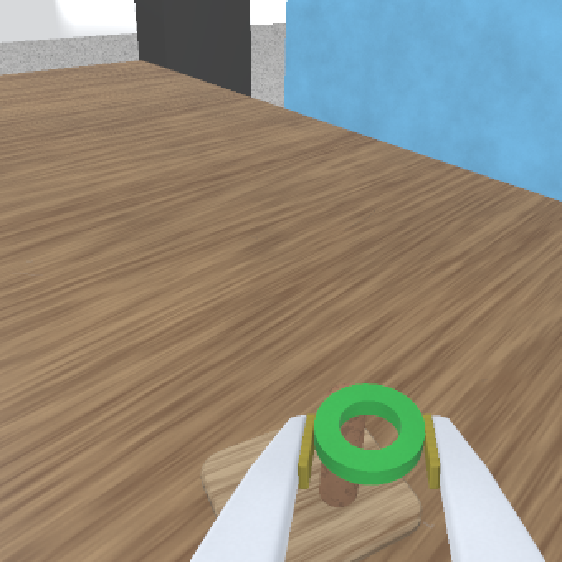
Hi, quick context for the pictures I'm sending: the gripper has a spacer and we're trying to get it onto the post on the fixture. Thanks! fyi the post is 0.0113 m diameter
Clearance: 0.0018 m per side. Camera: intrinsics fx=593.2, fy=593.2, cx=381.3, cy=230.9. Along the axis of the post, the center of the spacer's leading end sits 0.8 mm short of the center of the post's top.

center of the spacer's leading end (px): (368, 438)
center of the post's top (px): (347, 394)
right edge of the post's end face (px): (363, 396)
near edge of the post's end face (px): (345, 406)
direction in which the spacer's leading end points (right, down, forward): [-0.08, 0.86, 0.50]
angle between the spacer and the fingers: 76°
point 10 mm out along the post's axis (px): (349, 365)
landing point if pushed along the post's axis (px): (368, 440)
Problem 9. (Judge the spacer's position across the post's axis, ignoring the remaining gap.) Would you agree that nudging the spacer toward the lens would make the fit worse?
Yes
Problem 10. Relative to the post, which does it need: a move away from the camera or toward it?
away
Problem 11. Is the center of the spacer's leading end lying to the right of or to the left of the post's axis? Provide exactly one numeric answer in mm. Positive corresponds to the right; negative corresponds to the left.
6.5
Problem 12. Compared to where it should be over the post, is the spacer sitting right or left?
right
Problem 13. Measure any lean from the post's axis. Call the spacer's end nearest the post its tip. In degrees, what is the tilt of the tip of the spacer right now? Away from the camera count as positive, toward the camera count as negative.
+3°
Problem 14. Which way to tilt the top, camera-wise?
Away from the camera.
